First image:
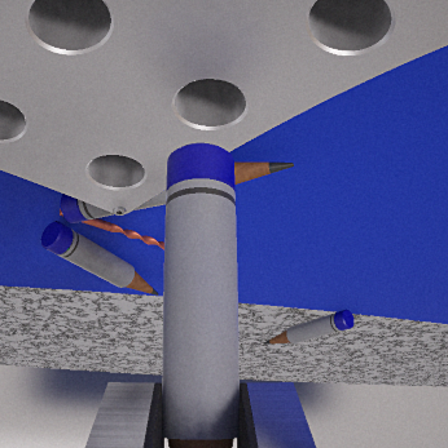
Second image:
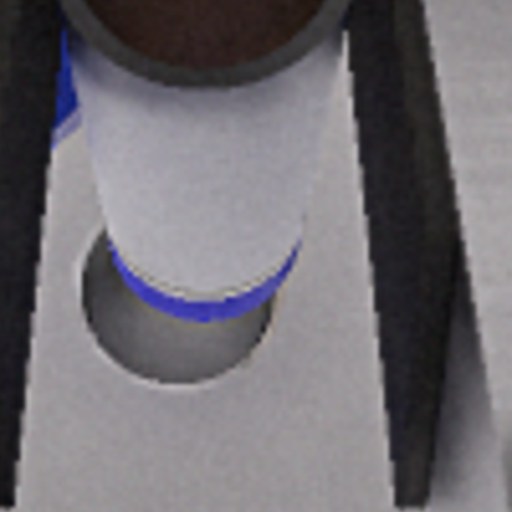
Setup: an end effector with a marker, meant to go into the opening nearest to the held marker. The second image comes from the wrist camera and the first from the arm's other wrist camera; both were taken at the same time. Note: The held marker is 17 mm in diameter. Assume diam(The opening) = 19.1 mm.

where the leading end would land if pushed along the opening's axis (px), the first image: [201, 114]
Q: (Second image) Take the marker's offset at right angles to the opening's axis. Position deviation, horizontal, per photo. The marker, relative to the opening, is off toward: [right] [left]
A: Right
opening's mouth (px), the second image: [178, 288]
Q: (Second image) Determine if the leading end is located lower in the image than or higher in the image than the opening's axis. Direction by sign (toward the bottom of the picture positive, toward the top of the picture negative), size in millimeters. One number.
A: -3.3
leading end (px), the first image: [200, 159]
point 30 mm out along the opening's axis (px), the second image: [180, 247]
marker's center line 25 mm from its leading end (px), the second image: [204, 157]
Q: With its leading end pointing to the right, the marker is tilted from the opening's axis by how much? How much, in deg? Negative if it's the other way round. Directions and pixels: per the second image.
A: 1
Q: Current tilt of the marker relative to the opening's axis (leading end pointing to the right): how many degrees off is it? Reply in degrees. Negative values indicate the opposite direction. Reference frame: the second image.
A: 1
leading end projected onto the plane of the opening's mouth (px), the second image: [201, 254]
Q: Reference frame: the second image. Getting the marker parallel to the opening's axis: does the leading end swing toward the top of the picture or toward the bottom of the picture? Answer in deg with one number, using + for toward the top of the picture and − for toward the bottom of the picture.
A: 5
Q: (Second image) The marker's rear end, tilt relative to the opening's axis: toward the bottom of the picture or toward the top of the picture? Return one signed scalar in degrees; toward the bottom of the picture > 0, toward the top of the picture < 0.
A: -5
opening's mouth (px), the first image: [210, 105]
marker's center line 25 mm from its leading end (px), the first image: [200, 248]
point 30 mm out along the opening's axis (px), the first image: [209, 196]
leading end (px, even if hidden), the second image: [204, 231]
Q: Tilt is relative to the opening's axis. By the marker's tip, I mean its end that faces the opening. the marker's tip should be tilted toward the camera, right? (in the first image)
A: no
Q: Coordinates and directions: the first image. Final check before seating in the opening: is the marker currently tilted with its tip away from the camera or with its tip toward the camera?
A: It is tilted with its tip 5° toward the camera.
